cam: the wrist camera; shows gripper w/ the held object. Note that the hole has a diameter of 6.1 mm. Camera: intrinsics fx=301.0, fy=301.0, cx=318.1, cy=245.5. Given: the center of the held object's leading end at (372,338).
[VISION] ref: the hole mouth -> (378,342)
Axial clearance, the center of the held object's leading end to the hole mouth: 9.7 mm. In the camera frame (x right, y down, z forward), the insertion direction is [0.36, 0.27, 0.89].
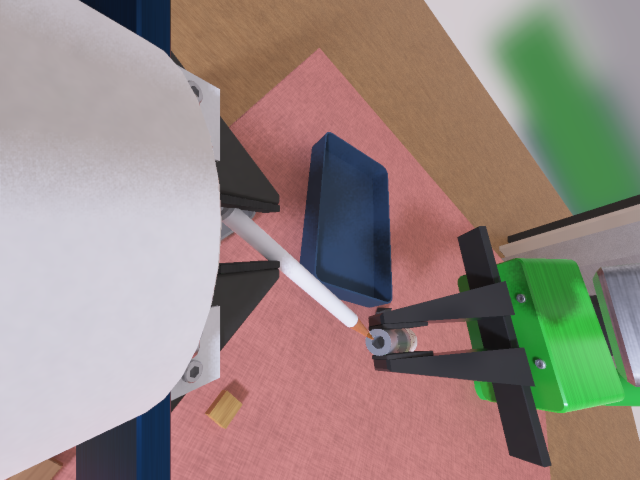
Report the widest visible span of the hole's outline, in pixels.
14 px
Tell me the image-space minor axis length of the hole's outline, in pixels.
13 px
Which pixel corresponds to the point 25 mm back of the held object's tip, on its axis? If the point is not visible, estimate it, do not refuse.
(342,312)
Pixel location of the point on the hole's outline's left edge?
(371,342)
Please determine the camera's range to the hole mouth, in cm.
15.2 cm
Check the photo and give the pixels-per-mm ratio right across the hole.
2.1
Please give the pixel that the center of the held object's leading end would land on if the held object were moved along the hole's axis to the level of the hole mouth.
(376,338)
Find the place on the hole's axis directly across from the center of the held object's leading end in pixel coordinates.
(374,342)
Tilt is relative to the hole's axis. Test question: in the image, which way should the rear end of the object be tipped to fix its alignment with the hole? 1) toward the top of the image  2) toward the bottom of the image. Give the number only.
2
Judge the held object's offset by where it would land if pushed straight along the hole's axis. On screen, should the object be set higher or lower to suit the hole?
lower
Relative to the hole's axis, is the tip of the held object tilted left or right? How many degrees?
right, 16.2°
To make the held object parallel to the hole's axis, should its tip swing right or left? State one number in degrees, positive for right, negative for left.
-16.2
